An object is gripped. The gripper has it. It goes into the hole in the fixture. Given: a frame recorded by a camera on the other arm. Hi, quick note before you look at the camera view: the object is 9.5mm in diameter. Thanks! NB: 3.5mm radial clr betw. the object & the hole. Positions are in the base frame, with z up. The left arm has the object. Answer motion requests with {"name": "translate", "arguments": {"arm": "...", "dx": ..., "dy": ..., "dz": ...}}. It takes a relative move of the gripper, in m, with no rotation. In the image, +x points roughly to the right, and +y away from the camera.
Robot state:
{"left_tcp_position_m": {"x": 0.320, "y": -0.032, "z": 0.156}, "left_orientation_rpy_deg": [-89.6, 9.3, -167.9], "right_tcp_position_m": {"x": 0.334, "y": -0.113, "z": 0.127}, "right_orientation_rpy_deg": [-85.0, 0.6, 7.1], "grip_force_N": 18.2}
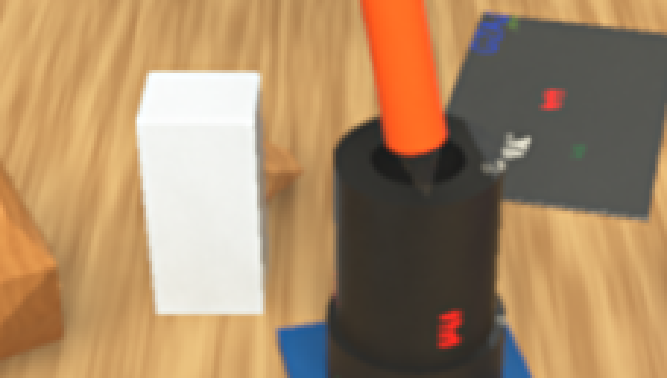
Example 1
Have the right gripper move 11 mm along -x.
{"name": "translate", "arguments": {"arm": "right", "dx": -0.011, "dy": 0.000, "dz": 0.000}}
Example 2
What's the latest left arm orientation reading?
[-89.6, 9.3, -167.9]
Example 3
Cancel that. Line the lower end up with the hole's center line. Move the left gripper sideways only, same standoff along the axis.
{"name": "translate", "arguments": {"arm": "left", "dx": -0.003, "dy": 0.019, "dz": 0.000}}
